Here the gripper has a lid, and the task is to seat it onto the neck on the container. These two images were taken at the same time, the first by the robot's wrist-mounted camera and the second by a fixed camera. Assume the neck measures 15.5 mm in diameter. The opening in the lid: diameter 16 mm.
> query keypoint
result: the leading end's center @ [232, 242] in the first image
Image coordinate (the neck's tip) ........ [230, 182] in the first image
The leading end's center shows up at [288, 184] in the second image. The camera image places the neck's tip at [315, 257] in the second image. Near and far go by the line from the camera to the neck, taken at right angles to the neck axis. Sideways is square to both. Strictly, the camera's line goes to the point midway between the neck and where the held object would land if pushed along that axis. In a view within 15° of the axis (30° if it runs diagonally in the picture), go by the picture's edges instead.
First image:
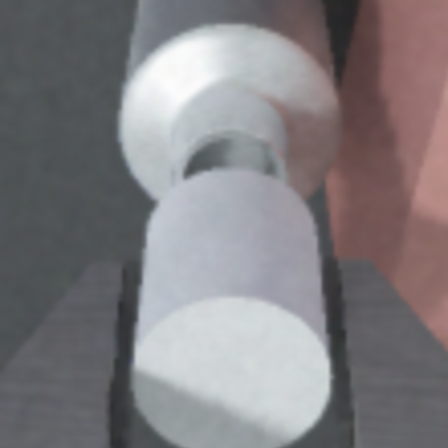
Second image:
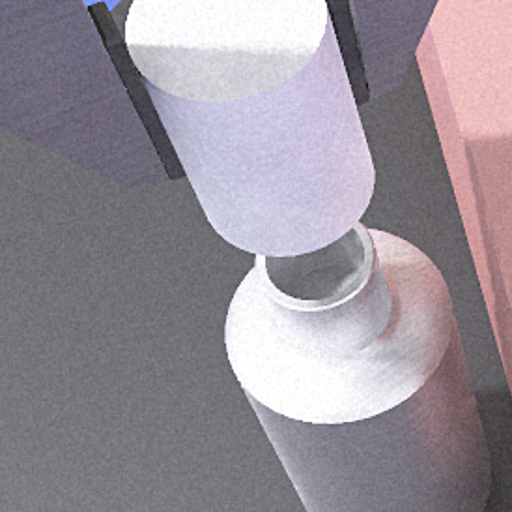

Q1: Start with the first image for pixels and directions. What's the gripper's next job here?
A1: It's lined up and straight, so slide it straight on.
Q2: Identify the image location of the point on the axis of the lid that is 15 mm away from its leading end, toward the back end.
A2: [231, 311]
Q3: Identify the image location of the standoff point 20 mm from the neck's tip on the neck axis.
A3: [231, 261]
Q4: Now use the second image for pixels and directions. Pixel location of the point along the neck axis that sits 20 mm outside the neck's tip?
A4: [278, 161]
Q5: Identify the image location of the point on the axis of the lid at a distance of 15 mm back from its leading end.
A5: [257, 103]
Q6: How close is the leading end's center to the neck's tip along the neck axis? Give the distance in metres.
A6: 0.0155 m
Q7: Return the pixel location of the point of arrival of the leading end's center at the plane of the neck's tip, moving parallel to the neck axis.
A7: [316, 257]
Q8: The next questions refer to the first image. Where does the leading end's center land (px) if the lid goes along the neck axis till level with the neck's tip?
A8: [231, 183]
